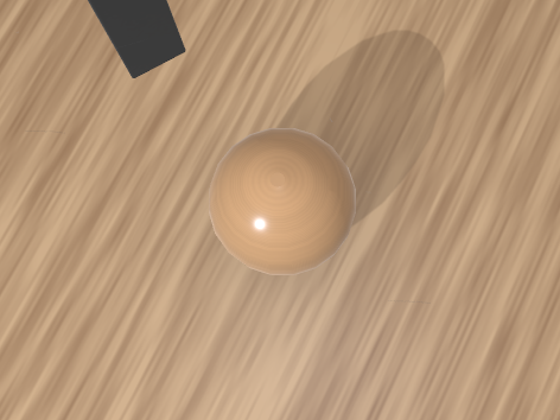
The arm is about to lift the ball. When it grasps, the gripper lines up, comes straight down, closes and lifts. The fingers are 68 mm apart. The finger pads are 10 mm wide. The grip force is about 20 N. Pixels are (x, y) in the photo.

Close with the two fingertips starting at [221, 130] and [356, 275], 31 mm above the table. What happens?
It's held firmly, and lifts cleanly.
